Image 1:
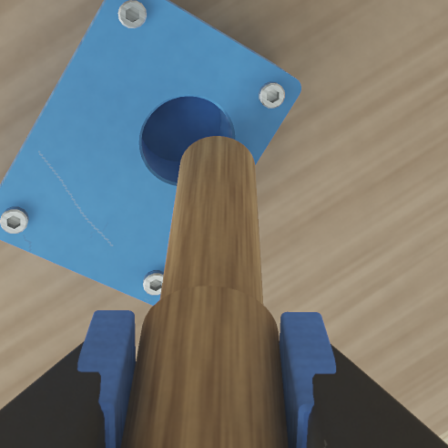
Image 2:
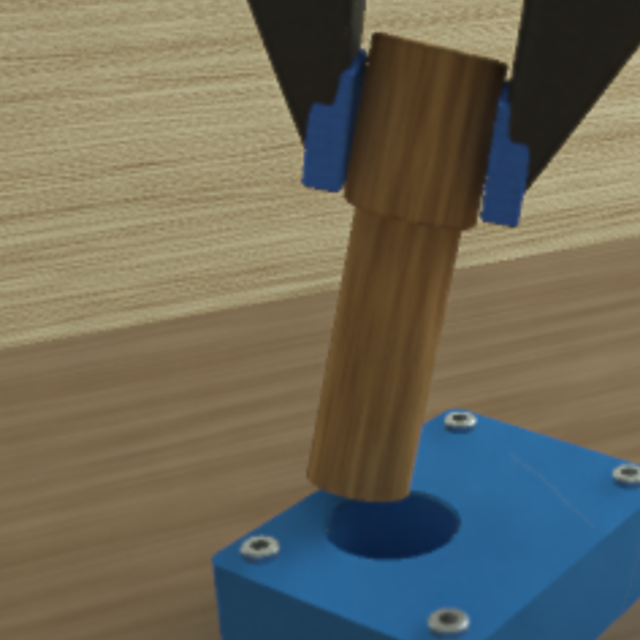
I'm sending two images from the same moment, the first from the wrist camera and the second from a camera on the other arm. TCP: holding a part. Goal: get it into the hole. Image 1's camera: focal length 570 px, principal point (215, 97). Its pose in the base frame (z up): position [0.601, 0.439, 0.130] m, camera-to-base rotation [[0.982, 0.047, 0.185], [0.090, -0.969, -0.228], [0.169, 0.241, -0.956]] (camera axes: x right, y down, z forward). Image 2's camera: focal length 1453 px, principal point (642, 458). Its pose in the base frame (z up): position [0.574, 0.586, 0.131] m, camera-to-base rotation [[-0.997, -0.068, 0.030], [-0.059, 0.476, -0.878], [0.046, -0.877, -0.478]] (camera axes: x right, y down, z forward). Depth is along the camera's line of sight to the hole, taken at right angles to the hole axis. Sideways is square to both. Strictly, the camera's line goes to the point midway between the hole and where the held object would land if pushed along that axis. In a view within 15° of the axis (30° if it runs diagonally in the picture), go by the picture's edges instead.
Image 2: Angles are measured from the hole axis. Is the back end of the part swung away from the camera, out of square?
Yes
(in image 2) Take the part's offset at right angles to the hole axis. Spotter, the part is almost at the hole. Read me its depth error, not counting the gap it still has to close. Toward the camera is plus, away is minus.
-5.6 mm
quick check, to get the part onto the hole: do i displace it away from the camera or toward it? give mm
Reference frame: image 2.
toward the camera, 5.6 mm
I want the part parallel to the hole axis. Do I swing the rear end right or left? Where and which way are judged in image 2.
left
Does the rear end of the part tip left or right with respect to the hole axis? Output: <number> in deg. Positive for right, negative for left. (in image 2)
13
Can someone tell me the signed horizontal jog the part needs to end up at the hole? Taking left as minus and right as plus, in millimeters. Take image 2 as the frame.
+4.8 mm
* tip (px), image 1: (217, 168)
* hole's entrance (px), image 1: (187, 141)
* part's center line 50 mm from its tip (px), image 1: (207, 391)
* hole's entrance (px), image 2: (392, 523)
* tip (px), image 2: (358, 483)
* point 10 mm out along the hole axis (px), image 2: (390, 464)
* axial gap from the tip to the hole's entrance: 4.0 mm
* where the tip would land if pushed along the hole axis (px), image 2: (359, 506)
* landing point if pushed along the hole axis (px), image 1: (214, 161)
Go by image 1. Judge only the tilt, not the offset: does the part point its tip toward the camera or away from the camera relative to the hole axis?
toward
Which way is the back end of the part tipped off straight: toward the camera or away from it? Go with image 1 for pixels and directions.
The back end is tipped away from the camera.
